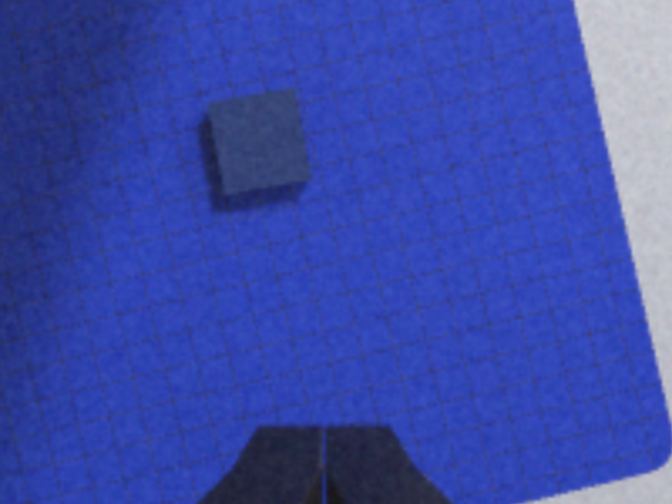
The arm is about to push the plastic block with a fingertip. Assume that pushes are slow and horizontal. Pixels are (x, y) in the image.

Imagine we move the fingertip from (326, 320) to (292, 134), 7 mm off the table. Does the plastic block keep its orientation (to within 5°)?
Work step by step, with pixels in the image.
In the image, it goes mostly up.
The center of mass is at (261, 140).
The push's line passes right of the center of mass.
Pushing up, right of the center of mass, turns it counterclockwise.
Answer: No
